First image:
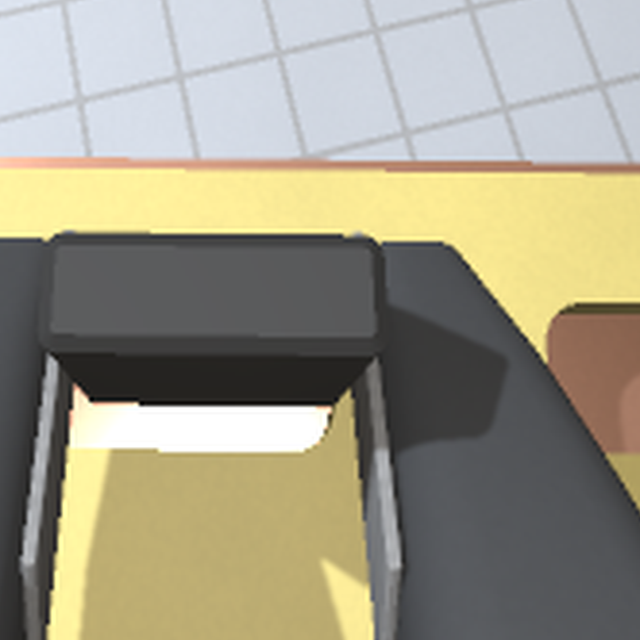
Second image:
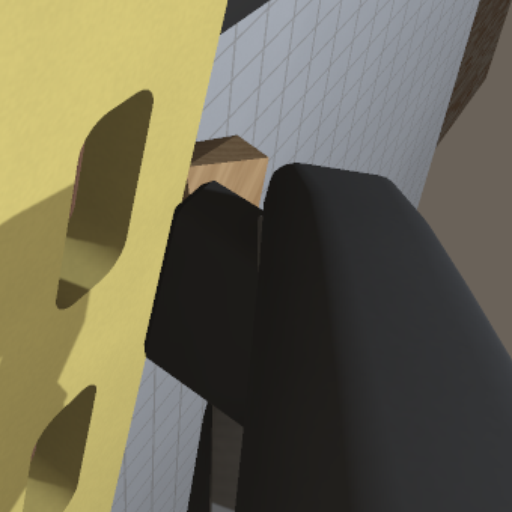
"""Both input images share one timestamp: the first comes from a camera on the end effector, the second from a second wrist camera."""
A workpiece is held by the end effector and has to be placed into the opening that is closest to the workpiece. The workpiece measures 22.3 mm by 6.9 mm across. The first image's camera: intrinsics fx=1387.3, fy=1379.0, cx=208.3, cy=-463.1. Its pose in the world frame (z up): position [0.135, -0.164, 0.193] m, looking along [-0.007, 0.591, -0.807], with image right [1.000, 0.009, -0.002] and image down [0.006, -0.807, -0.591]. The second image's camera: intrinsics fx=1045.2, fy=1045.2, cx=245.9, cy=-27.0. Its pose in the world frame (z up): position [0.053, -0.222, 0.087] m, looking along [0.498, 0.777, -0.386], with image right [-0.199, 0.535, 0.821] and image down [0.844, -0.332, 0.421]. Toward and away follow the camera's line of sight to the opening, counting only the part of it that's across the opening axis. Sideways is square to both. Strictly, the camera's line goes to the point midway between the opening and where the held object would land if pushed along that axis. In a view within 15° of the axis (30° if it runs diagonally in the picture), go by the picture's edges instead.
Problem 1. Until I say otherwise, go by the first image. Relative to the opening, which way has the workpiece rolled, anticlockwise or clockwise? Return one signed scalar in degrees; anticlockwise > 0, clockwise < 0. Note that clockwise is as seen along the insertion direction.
0

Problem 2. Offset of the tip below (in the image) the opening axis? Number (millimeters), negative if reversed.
0

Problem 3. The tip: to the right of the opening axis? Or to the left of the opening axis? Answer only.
Right

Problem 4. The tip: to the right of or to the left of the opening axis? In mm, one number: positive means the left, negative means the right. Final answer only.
-2
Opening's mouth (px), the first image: [186, 372]
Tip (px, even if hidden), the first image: [212, 360]
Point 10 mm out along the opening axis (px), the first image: [184, 360]
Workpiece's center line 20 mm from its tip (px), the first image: [213, 332]
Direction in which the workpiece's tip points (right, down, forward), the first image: [0.00, 0.59, 0.81]
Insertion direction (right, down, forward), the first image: [0.00, 0.59, 0.81]
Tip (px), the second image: [172, 266]
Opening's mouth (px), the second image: [104, 202]
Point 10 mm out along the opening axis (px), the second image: [178, 251]
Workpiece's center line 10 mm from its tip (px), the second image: [250, 318]
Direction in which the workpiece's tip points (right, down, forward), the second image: [-0.82, -0.42, 0.39]
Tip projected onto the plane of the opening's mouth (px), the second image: [101, 219]
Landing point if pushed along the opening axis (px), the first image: [212, 372]
